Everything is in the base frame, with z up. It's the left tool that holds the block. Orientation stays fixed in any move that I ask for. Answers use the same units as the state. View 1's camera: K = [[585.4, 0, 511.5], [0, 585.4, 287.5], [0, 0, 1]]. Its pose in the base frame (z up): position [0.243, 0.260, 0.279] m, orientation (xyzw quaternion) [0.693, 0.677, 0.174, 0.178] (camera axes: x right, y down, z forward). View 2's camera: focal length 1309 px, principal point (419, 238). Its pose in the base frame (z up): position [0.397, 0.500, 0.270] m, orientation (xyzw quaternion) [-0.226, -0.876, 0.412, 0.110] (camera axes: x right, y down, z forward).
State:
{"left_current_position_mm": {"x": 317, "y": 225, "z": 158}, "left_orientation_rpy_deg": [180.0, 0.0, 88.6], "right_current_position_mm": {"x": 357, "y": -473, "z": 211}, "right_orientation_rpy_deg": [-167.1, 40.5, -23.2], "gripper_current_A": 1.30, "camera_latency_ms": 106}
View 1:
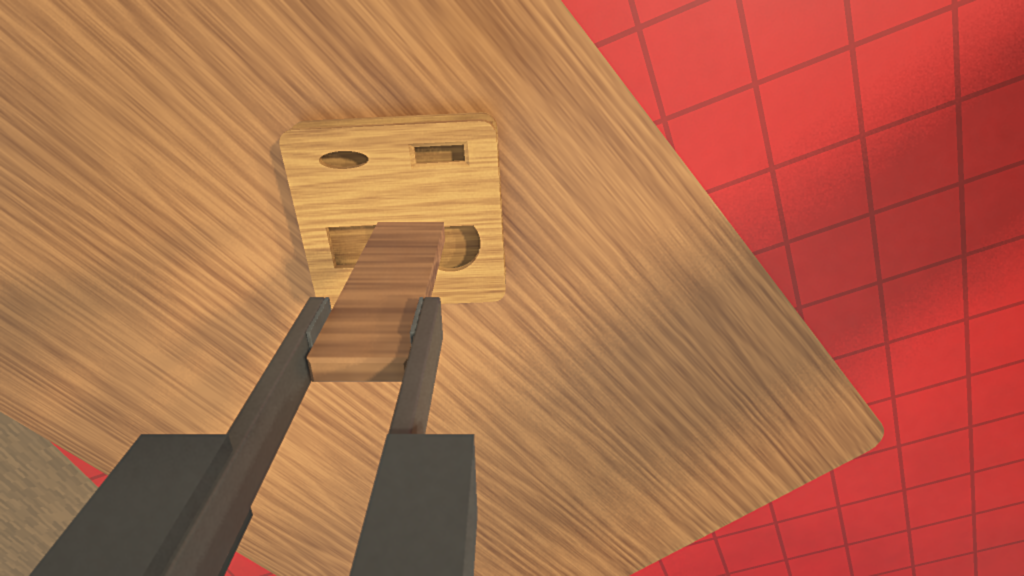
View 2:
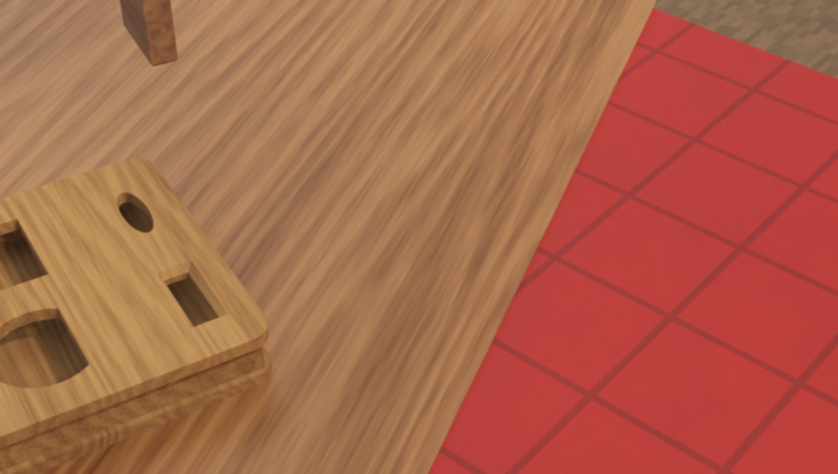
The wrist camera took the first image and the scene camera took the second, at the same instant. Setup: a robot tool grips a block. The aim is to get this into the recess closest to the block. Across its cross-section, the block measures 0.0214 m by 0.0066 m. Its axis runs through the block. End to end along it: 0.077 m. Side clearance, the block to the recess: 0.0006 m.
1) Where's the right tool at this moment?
{"x": 357, "y": -473, "z": 211}
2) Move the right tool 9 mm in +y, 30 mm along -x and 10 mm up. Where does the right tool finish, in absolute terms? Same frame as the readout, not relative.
{"x": 327, "y": -464, "z": 221}
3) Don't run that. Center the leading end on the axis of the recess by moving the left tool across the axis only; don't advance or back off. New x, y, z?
{"x": 316, "y": 225, "z": 158}
